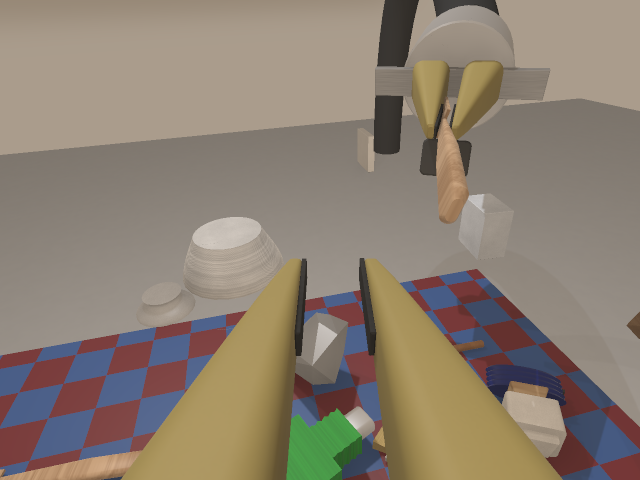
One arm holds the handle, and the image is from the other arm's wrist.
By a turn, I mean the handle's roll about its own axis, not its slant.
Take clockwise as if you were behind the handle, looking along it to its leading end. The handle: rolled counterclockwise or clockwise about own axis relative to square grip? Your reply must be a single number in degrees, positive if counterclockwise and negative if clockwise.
17
